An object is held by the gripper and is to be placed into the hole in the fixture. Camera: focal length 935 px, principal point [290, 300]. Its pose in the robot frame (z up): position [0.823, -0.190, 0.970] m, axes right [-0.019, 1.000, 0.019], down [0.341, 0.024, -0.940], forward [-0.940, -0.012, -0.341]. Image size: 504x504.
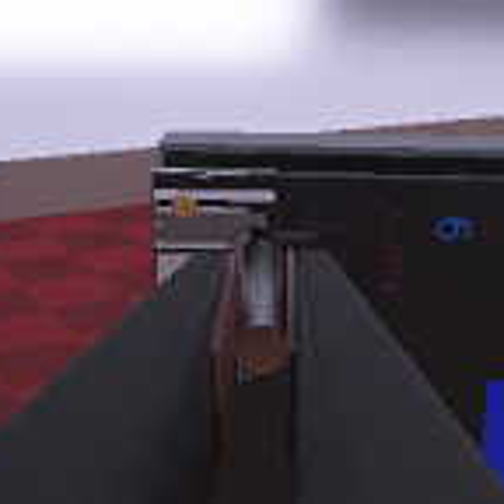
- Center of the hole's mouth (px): [252, 249]
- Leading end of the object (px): [260, 258]
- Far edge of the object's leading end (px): [258, 277]
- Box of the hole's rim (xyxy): [231, 229, 273, 270]
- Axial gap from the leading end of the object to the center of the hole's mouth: 4.6 mm
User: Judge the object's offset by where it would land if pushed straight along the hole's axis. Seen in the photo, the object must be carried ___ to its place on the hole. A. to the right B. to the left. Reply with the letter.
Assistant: B
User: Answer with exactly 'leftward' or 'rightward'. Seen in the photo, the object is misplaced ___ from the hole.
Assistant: rightward
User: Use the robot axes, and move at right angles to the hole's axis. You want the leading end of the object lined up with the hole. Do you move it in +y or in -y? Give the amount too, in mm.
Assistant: -y, 1.6 mm
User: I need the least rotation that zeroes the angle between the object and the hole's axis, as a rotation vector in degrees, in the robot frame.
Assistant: [0, -1, -2]
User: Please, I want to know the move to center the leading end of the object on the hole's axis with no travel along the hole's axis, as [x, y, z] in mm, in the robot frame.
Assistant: [0.0, -1.6, 0.1]
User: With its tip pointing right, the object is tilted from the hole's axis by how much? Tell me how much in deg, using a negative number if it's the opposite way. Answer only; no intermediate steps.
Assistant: -2
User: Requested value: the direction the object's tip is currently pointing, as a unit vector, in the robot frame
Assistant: [-1.00, -0.05, 0.03]
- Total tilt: 2°
